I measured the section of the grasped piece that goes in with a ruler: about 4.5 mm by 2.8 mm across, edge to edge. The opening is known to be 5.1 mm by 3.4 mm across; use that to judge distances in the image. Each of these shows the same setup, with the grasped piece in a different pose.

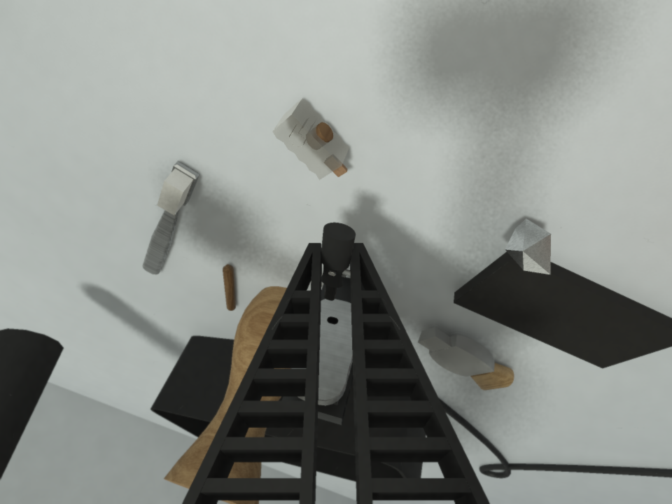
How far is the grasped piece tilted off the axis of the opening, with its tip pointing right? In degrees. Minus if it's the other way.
-5

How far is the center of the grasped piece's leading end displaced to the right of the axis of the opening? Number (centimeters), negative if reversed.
-0.12

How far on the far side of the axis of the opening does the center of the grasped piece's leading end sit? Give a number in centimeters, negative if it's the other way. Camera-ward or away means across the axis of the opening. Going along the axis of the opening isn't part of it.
-0.50
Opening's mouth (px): [332, 320]
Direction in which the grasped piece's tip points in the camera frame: [-0.09, 0.62, 0.78]

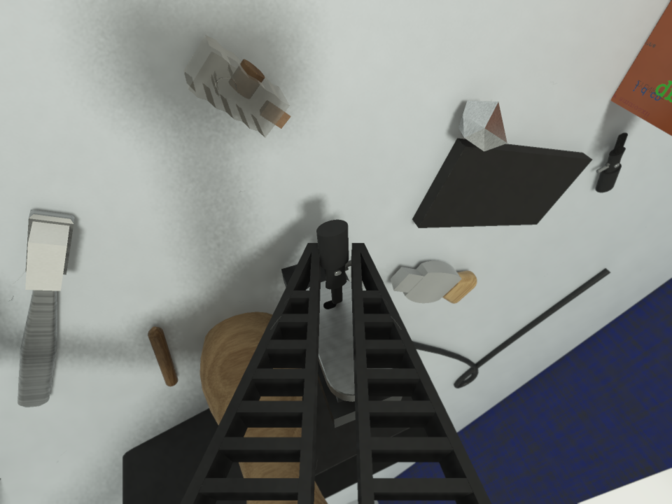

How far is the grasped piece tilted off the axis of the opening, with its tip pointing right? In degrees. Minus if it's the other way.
1

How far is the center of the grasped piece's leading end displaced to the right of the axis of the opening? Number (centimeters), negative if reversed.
0.31

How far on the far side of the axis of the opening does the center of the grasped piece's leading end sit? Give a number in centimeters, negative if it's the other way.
0.17

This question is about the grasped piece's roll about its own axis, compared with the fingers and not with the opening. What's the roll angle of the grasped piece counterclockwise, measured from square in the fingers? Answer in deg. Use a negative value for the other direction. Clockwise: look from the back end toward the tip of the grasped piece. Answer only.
23
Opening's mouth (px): [329, 304]
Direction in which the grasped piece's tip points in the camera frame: [0.04, 0.67, 0.74]
